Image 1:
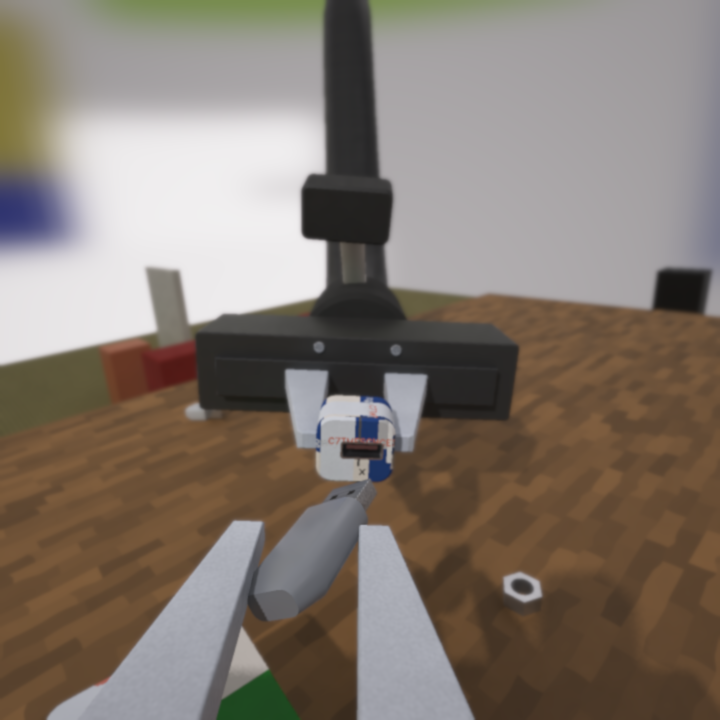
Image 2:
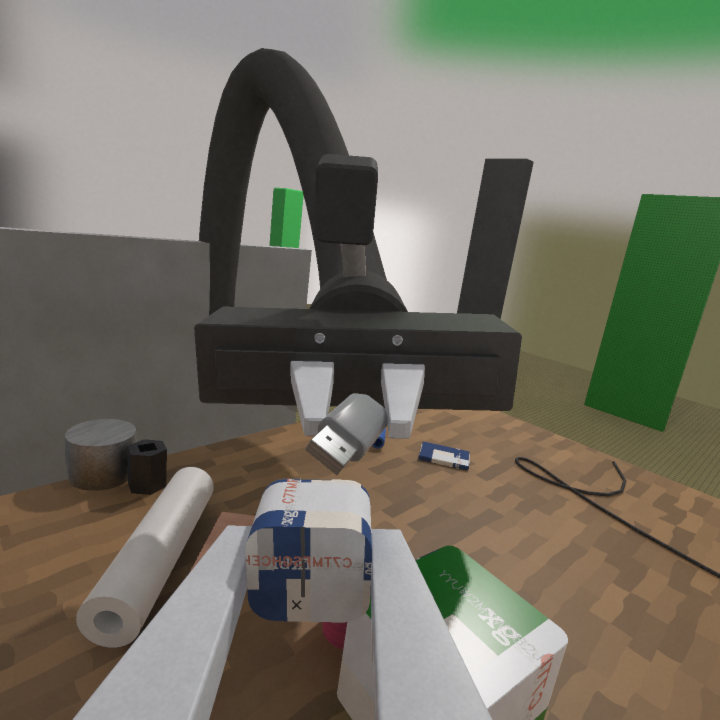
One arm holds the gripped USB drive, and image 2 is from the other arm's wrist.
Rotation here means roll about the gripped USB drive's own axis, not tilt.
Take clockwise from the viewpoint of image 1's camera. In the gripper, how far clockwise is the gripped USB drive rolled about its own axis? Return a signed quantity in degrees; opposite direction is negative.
-30
